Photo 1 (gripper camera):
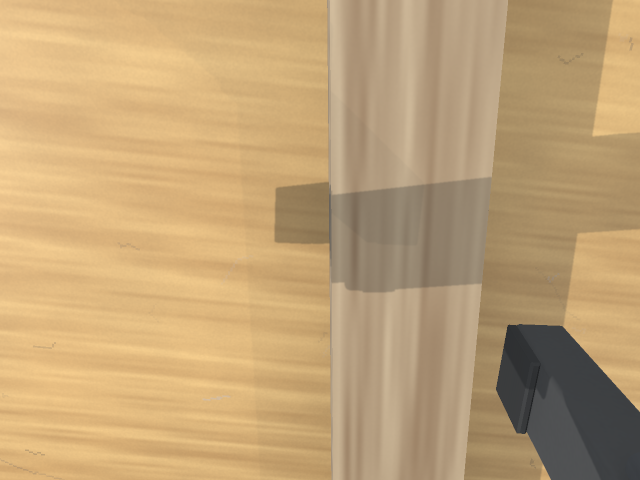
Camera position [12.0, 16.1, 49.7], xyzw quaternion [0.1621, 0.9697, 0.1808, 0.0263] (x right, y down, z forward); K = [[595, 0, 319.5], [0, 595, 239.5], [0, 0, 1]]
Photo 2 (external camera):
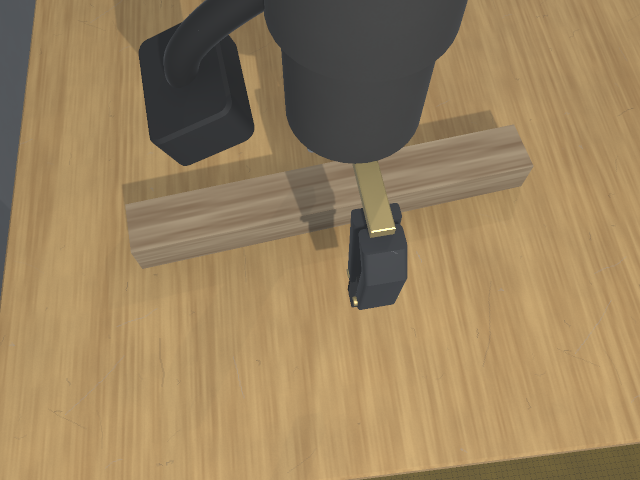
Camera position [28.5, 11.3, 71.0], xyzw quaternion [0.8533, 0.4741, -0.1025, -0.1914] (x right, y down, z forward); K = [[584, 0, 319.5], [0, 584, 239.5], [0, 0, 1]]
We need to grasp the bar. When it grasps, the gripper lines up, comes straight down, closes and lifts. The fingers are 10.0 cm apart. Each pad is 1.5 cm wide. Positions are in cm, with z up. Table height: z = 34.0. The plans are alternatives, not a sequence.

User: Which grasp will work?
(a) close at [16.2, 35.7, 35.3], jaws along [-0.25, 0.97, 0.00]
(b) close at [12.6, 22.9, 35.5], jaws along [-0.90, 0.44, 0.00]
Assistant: (b)

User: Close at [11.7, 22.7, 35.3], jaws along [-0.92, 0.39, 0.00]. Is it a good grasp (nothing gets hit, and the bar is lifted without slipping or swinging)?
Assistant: Yes

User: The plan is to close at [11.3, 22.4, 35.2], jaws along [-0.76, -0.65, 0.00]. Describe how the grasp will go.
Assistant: A finger hits the bar on the way in.

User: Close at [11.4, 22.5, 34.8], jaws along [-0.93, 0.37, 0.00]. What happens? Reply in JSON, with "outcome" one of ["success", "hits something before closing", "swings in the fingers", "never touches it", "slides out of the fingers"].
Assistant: {"outcome": "success"}

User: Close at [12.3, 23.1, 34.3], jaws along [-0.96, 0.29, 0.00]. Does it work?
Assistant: Yes

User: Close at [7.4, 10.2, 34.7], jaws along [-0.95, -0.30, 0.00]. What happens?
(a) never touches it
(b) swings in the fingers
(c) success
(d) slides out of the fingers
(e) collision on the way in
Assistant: d

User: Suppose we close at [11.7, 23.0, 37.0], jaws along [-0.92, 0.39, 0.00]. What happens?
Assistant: The fingers miss it, and close on air.
